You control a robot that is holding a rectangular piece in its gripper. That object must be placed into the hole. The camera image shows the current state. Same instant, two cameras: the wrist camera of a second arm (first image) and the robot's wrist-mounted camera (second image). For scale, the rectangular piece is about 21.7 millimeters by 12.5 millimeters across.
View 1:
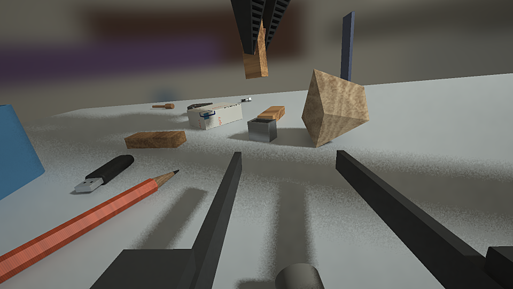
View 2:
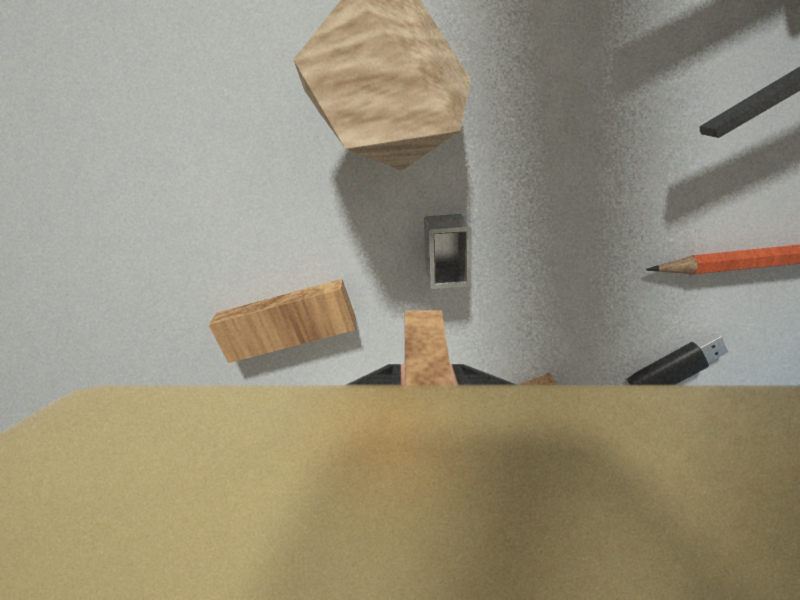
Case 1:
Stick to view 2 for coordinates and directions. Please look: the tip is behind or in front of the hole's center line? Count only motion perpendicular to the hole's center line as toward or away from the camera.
behind
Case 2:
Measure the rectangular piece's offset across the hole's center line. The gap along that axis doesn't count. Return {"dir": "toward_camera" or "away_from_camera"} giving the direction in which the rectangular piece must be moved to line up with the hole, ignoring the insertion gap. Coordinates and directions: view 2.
{"dir": "toward_camera"}
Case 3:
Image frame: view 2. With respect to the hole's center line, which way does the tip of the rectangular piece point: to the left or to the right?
right
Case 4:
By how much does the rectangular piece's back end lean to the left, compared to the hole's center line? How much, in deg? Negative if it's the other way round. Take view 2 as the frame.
+4.5
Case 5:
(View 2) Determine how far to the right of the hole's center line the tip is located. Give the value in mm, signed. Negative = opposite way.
-19
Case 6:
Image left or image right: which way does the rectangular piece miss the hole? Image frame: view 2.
Image left
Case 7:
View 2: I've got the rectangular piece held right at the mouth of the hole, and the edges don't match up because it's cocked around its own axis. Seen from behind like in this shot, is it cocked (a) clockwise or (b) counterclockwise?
a
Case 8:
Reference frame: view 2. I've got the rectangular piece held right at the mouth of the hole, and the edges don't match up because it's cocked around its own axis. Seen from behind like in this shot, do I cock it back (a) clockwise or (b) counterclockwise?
b
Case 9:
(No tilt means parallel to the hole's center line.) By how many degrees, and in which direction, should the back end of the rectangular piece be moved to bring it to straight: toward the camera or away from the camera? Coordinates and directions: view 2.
3.3°, toward the camera
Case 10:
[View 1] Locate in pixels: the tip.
[257, 77]
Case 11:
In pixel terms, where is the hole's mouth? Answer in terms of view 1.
[261, 120]
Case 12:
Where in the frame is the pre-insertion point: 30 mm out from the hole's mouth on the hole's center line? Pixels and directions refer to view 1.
[258, 92]
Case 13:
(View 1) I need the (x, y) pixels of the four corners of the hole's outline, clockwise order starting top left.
[249, 121], [256, 118], [273, 119], [267, 122]
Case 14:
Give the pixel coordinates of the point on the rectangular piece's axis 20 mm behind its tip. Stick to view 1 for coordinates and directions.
[254, 58]
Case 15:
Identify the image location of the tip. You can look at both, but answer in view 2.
[422, 337]
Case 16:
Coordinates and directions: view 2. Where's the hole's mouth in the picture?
[450, 258]
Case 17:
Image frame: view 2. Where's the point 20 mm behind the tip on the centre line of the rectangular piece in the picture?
[425, 373]
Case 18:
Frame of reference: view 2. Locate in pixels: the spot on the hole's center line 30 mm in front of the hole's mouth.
[463, 287]
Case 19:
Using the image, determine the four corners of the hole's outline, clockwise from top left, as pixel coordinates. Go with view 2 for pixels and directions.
[434, 234], [466, 232], [465, 281], [435, 283]
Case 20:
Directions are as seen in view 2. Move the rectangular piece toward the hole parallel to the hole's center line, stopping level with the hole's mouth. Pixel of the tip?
[412, 287]
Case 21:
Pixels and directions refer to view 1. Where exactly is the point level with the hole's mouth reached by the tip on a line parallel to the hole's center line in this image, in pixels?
[260, 116]
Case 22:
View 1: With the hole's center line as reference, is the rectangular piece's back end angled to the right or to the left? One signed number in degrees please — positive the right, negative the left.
-1.6
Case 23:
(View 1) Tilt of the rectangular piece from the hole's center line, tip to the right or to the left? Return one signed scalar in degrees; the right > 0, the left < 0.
+1.6
